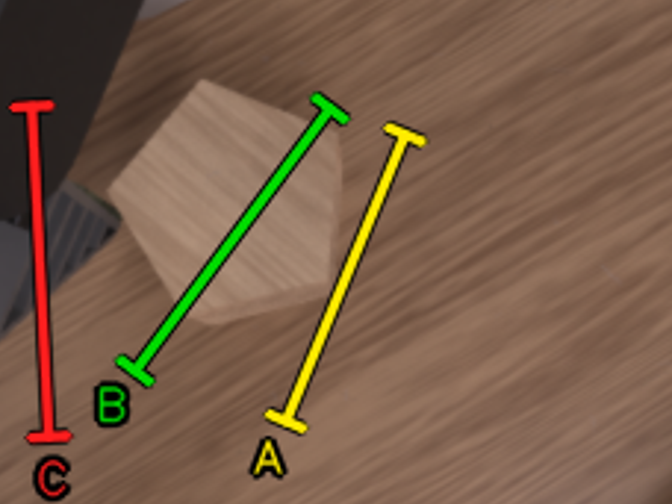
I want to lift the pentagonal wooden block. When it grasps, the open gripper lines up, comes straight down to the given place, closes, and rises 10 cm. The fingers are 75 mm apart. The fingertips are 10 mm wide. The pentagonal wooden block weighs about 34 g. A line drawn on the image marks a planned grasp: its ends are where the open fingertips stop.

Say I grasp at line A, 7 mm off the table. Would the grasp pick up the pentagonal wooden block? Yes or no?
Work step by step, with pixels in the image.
Open fingertips: [286, 421] and [405, 134]
Way in: clear.
The fingers overlap it by 27 mm from their tips.
They meet a corner or a slope.
That's too steep for friction to hold.
Answer: No
